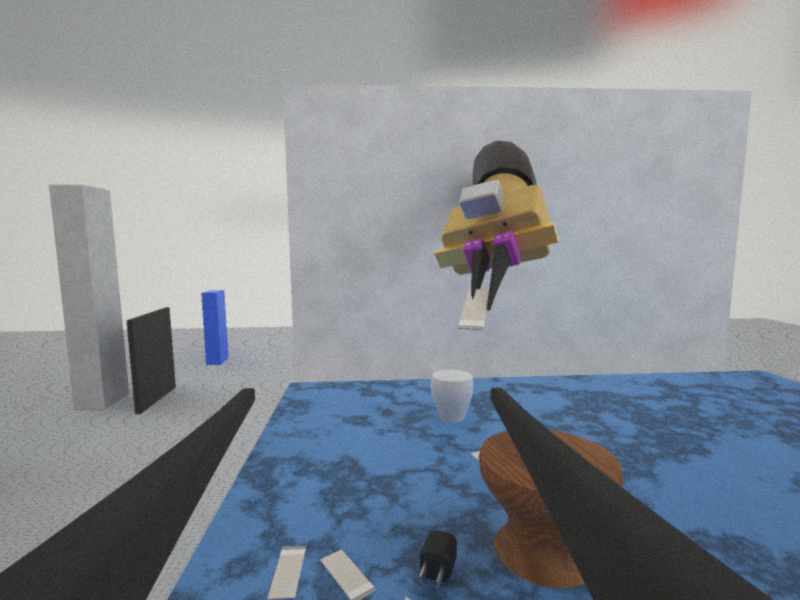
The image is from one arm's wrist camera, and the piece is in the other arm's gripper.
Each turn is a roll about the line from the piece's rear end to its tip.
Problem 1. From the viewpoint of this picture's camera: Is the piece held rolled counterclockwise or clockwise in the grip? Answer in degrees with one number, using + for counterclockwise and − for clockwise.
-15
